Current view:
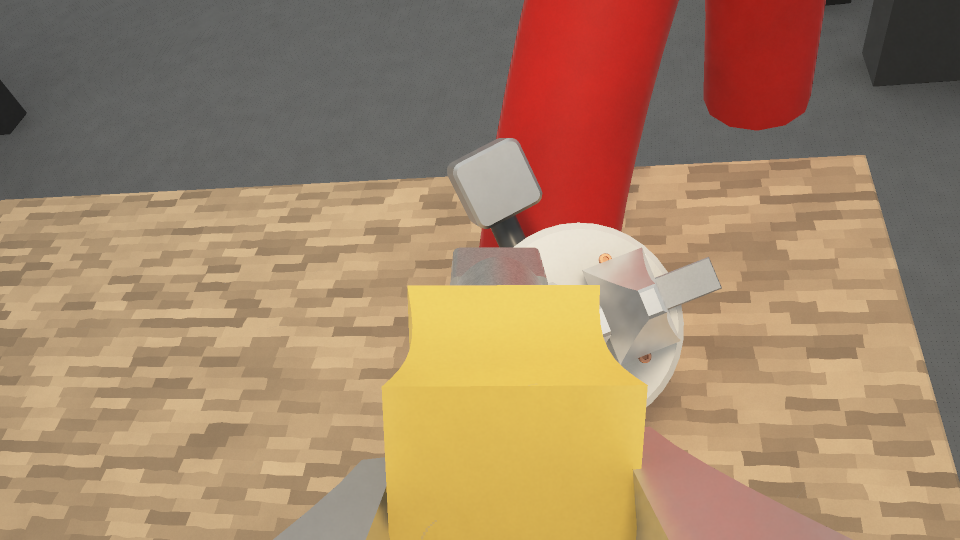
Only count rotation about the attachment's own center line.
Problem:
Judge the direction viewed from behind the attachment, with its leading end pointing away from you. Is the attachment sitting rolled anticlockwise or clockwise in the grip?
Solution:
clockwise
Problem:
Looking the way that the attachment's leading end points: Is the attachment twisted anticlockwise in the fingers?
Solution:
no
